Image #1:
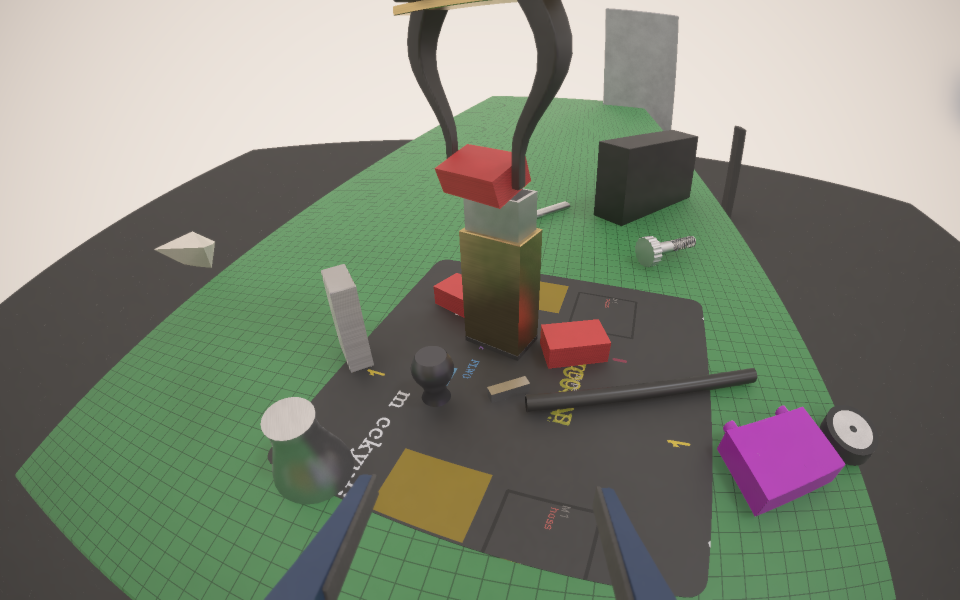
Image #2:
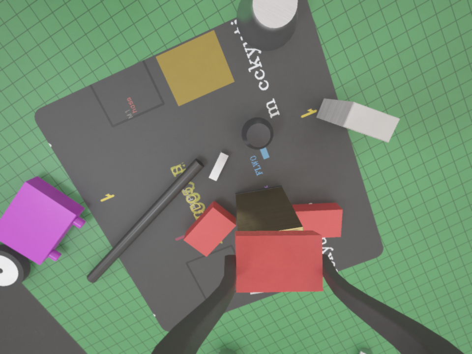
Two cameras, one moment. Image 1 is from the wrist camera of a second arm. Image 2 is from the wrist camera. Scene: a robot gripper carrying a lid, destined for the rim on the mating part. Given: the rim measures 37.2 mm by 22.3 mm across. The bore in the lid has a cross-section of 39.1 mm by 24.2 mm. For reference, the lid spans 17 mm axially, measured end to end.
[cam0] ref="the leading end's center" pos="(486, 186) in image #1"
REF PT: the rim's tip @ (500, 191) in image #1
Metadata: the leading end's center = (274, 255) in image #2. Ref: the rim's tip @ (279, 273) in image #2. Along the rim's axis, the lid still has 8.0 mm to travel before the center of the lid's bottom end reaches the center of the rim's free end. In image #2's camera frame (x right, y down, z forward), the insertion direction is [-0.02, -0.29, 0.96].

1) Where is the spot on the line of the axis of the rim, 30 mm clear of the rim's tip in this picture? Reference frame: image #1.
(499, 141)
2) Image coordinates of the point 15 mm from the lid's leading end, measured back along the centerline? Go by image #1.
(479, 163)
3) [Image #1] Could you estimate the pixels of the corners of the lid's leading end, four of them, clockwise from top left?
(443, 192), (474, 167), (531, 181), (500, 209)
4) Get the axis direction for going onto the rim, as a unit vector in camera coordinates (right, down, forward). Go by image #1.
[0.03, 0.83, 0.55]
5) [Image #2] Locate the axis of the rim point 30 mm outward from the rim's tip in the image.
(289, 310)
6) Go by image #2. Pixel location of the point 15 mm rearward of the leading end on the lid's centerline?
(278, 262)
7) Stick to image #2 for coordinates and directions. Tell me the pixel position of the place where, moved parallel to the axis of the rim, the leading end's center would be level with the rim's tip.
(272, 248)
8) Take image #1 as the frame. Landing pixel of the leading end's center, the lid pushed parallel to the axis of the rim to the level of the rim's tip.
(486, 200)
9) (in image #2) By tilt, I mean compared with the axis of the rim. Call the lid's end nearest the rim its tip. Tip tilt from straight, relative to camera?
18° away from the camera.
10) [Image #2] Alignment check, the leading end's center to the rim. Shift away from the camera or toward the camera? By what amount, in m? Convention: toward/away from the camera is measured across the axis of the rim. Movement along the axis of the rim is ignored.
Away, 0.0172 m
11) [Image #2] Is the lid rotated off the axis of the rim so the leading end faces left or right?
Left
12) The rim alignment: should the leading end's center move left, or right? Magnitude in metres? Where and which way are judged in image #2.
Right, 0.0002 m
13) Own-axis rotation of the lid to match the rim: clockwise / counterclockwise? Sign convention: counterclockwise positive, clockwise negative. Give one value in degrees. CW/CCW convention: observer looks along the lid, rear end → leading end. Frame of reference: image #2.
10
